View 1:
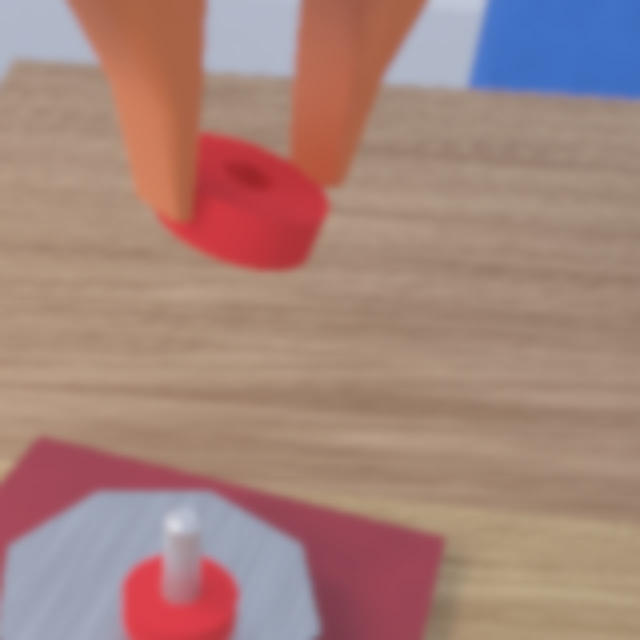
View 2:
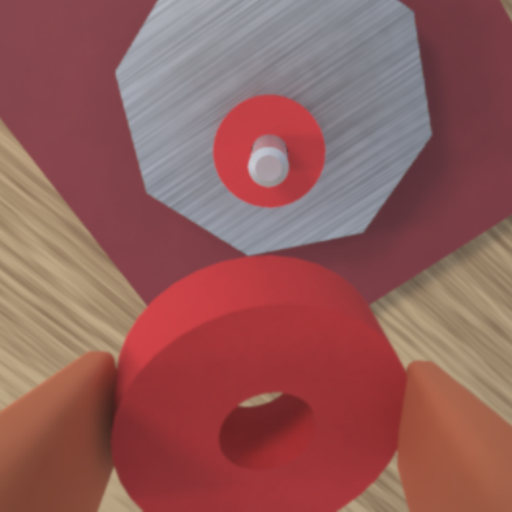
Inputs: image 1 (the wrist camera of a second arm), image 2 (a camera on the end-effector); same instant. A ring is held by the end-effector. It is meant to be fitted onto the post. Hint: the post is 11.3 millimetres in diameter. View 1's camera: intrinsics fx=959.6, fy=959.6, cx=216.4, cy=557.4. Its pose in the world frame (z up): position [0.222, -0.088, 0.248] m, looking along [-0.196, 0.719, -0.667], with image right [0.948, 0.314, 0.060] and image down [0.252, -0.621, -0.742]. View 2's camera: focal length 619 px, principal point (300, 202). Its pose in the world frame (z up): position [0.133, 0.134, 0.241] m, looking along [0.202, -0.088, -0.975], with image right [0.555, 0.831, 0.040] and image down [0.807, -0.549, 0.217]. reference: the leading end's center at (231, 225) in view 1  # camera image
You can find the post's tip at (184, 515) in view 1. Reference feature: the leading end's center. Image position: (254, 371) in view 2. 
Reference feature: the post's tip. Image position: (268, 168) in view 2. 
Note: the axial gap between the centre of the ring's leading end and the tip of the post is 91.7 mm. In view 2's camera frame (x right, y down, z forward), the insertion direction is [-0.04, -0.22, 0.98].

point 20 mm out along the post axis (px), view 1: (187, 459)
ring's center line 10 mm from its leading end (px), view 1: (247, 182)
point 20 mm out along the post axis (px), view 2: (267, 181)
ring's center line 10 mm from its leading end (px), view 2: (266, 423)
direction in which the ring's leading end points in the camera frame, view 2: [-0.22, -0.40, 0.89]
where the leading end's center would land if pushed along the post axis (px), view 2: (264, 214)
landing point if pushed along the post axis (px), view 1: (209, 542)
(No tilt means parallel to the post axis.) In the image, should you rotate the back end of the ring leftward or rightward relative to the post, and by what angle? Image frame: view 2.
Leftward, 10°
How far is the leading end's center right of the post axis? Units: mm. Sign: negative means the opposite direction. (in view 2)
-1.2
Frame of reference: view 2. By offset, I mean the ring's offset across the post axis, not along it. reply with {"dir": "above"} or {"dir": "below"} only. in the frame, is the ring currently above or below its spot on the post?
{"dir": "below"}
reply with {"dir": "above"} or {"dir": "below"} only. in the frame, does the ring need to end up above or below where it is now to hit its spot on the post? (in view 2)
{"dir": "above"}
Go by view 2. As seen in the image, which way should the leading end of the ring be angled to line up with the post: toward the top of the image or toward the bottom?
bottom
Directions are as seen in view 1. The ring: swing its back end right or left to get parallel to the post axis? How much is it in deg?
left, 15°
